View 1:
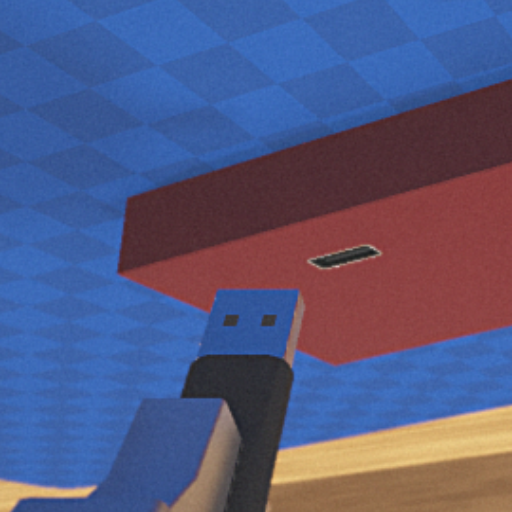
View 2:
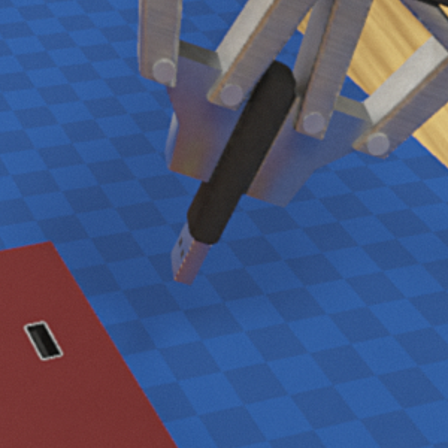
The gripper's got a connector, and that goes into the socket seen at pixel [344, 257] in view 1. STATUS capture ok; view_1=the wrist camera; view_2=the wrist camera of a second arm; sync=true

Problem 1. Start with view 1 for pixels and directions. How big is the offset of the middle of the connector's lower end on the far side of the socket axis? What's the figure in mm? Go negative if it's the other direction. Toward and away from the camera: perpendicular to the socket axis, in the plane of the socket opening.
-30

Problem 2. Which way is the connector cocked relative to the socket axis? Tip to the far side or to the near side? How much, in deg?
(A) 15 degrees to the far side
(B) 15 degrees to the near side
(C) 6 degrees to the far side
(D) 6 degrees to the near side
A

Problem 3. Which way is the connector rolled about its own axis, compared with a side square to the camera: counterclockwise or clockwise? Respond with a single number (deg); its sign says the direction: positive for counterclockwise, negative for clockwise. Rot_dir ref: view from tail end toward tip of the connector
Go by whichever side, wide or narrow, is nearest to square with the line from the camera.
+20

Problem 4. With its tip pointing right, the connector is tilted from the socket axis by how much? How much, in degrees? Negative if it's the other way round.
+9

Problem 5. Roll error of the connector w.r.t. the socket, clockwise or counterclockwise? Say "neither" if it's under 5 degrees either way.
Clockwise

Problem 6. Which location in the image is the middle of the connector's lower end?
(261, 297)

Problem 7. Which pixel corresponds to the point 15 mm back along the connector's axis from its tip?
(238, 387)

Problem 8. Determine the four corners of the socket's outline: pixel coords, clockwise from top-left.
(308, 260), (367, 244), (381, 253), (323, 268)

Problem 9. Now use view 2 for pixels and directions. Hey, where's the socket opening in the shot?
(43, 340)

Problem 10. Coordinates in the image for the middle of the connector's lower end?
(180, 270)

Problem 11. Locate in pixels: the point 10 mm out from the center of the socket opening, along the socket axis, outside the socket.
(44, 309)

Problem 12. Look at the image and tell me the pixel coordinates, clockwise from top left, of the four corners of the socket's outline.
(25, 326), (43, 322), (61, 354), (42, 359)

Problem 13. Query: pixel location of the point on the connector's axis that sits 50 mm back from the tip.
(275, 81)

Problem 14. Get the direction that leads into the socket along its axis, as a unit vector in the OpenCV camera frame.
[-0.03, 0.73, 0.68]

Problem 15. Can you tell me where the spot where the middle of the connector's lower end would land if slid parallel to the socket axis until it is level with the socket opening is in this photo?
(171, 330)

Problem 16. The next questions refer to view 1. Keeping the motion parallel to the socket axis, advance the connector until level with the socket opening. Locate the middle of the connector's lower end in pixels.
(268, 181)

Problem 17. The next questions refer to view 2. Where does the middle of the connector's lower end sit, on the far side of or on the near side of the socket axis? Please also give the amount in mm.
Far side, 9 mm

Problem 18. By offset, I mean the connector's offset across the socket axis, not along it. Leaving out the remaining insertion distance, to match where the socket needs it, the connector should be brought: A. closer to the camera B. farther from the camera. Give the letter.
A
